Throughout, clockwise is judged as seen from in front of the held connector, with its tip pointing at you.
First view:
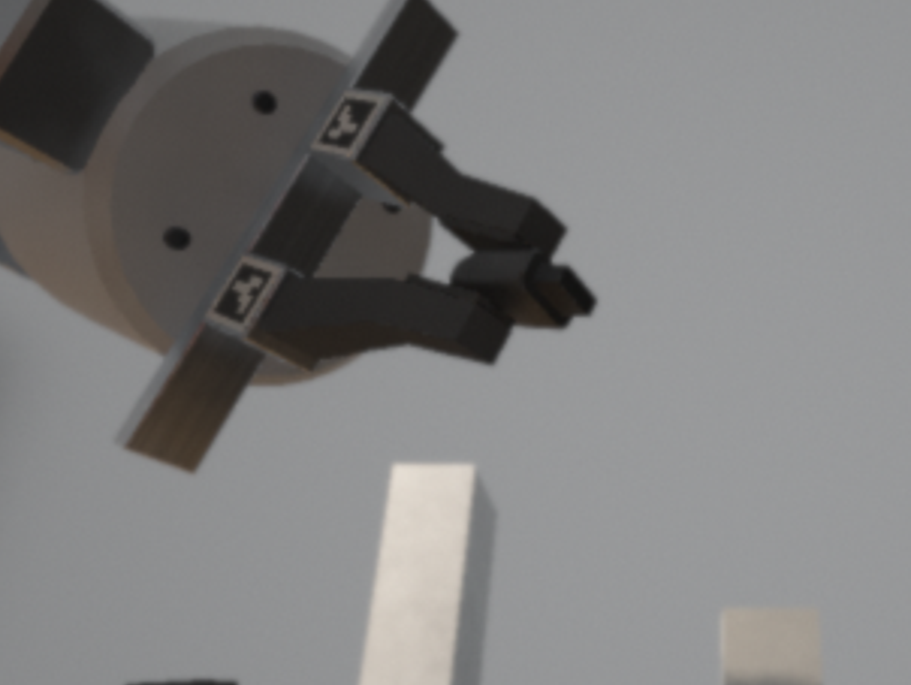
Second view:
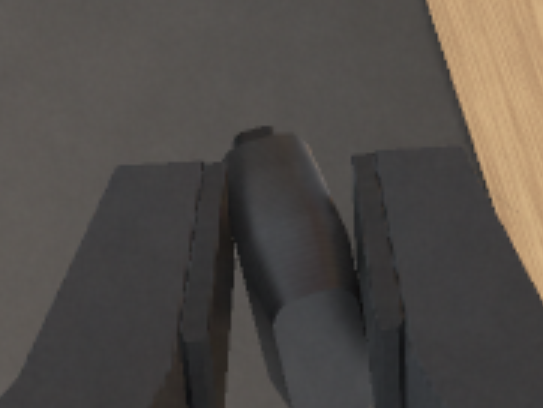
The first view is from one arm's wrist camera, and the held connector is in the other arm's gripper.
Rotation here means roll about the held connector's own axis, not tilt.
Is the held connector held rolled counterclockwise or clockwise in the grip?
Clockwise
